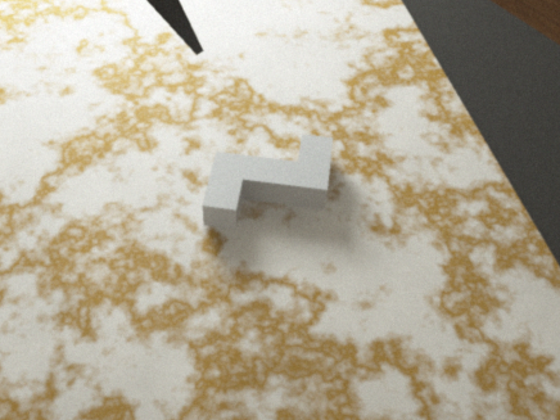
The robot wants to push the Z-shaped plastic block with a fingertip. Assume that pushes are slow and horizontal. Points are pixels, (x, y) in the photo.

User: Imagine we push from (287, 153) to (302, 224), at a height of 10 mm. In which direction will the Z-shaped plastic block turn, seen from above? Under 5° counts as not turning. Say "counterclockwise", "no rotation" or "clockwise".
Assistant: clockwise
